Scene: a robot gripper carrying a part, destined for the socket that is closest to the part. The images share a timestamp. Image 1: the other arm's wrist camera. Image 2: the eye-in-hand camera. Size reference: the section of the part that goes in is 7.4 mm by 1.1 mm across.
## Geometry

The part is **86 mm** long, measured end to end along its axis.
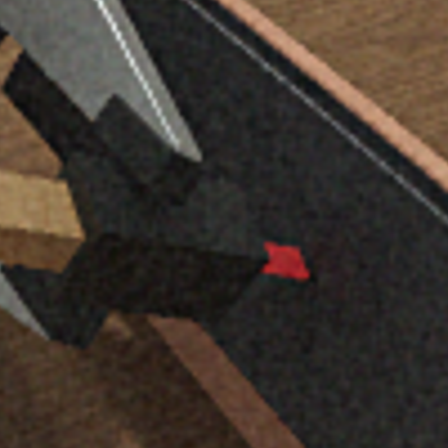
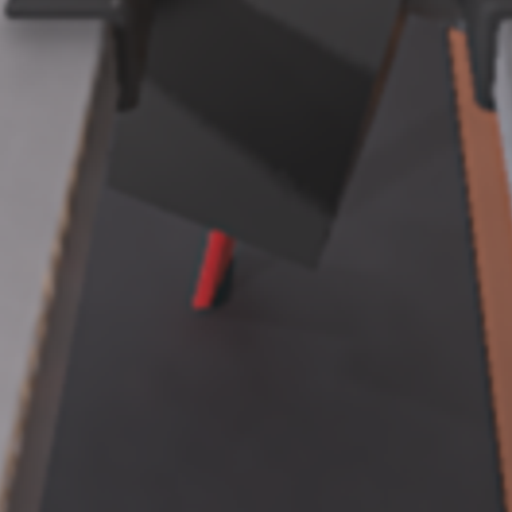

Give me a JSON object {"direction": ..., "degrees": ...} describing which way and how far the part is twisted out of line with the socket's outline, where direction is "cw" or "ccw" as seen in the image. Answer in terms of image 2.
{"direction": "cw", "degrees": 17}
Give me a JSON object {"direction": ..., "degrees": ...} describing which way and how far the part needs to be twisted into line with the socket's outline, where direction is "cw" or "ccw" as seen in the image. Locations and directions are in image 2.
{"direction": "ccw", "degrees": 17}
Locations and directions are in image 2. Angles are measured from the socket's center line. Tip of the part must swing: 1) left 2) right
2
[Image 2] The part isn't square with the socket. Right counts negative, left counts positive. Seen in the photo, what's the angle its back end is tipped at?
-8°
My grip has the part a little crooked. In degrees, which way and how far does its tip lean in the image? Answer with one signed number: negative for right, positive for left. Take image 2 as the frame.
8°
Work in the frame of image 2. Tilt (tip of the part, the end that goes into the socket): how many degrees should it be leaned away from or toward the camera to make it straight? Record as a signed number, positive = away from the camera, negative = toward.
-4°
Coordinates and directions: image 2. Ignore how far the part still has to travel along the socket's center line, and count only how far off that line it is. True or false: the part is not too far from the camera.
True
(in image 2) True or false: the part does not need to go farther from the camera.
False
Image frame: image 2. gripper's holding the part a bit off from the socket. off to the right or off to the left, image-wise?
to the left
